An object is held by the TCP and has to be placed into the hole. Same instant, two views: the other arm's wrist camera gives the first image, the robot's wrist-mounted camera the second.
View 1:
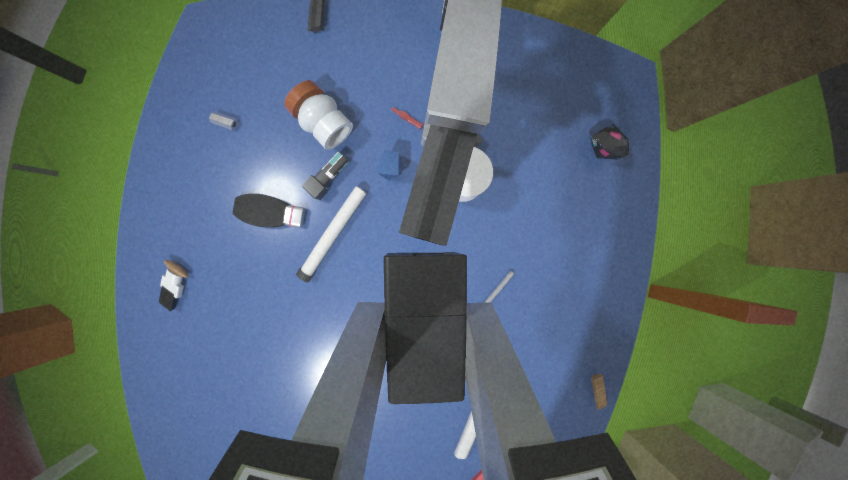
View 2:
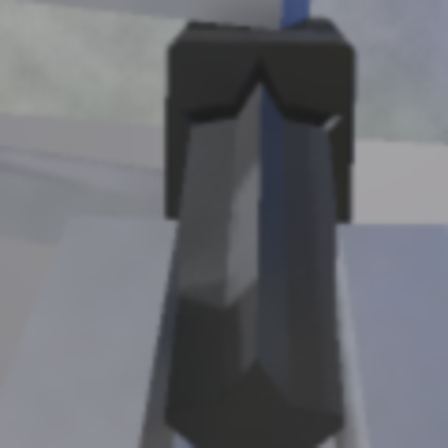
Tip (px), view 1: [424, 240]
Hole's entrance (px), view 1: [423, 253]
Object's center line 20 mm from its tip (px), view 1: [438, 189]
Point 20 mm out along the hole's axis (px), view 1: [422, 200]
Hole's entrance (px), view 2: [259, 139]
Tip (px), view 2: [259, 147]
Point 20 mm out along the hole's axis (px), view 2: [259, 165]
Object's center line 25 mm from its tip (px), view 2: [257, 239]
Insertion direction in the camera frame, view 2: [-0.04, -0.05, 1.00]
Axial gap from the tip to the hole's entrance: 5.1 mm
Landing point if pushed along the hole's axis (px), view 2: [259, 141]
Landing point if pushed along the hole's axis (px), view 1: [424, 253]

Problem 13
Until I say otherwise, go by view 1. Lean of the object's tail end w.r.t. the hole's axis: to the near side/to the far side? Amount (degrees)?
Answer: Far side, 1.1°

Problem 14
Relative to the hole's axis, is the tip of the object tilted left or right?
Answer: Left

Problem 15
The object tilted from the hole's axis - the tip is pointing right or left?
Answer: Left

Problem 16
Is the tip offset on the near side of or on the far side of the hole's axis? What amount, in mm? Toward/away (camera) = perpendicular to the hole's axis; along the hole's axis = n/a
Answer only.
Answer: 0.0 mm

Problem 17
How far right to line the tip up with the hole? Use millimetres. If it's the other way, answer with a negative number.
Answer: -0.3

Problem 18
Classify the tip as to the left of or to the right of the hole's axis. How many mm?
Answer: Right, 0.3 mm

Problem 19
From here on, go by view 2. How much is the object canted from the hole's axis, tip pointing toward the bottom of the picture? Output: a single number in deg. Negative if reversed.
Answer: -16.4

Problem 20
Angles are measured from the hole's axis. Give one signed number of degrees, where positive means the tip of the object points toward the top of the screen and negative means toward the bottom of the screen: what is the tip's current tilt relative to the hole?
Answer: 16.4
